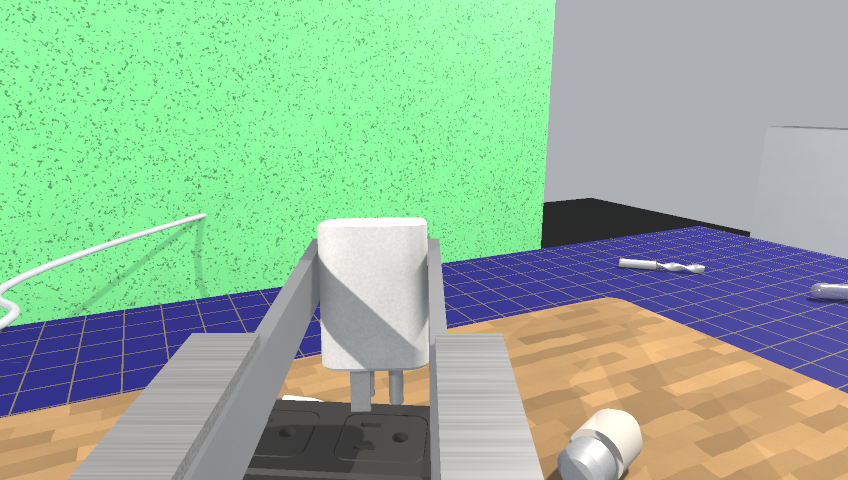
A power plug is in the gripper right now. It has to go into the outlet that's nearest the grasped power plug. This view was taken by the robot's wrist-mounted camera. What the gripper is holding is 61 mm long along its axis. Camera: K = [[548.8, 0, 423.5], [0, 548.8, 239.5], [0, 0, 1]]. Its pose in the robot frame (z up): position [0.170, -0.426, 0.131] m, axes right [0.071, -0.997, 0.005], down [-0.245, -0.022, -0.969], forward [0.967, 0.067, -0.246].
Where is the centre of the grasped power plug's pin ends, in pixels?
(378, 403)
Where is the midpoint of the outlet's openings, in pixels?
(382, 436)
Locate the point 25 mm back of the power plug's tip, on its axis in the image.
(376, 329)
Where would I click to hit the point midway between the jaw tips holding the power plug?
(377, 260)
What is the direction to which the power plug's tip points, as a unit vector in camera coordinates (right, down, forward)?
[0.02, 1.00, 0.09]
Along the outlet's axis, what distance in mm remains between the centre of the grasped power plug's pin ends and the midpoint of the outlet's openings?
12.4 mm
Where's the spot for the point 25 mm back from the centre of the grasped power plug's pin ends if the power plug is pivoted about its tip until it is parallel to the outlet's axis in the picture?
(377, 333)
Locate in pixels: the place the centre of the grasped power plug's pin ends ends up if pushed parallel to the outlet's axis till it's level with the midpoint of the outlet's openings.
(379, 436)
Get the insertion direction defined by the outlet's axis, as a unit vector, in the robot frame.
[0.00, 0.00, -1.00]
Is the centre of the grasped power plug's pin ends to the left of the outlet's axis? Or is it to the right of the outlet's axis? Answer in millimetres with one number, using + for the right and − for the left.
-1.1
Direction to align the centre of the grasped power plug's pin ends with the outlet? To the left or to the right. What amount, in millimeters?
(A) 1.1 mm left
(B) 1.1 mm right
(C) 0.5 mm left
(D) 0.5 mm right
B
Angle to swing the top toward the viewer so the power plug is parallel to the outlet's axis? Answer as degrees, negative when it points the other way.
+9
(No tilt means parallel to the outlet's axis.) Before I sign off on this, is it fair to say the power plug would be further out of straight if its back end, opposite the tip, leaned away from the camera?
Yes
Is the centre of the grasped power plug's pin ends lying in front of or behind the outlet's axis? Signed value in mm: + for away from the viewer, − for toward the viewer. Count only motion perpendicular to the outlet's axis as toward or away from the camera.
+0.2
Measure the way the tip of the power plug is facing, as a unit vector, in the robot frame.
[-0.15, -0.03, -0.99]
